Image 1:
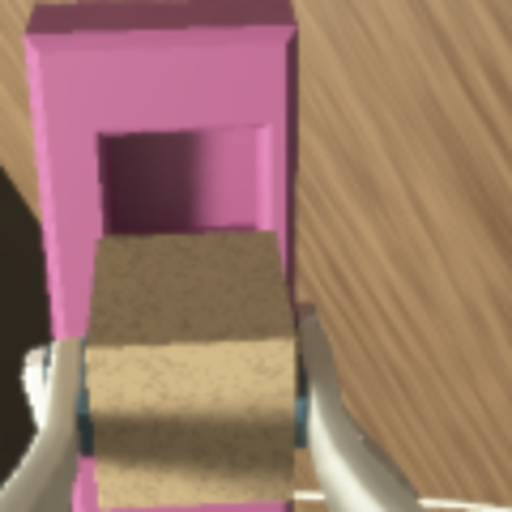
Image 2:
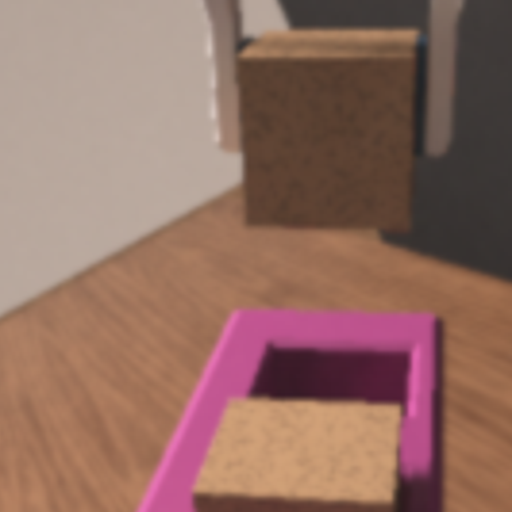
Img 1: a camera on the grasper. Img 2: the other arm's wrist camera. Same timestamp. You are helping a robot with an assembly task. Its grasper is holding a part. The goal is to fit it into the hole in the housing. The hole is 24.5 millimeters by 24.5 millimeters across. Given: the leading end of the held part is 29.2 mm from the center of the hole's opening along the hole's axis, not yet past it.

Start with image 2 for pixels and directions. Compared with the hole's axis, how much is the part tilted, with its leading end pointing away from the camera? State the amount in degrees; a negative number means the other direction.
0
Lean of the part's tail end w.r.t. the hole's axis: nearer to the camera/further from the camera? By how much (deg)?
0 degrees
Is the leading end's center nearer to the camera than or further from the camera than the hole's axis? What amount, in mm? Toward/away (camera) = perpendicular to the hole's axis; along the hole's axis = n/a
0 mm
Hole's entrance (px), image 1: (185, 204)
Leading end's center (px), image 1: (189, 309)
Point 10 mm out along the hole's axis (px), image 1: (187, 236)
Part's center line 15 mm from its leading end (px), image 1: (192, 378)
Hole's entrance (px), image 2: (336, 374)
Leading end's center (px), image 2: (334, 205)
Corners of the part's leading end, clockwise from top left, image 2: (270, 182), (414, 184), (409, 230), (245, 227)
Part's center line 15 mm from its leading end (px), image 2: (333, 106)
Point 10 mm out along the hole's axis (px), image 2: (335, 319)
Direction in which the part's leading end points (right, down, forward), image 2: [0.02, 0.90, 0.45]
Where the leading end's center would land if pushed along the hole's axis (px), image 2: (336, 374)
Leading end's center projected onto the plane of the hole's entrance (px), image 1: (185, 204)
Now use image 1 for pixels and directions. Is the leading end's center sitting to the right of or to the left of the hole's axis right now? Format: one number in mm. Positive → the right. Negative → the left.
0
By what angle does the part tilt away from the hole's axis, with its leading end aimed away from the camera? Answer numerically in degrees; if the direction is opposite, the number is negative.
0
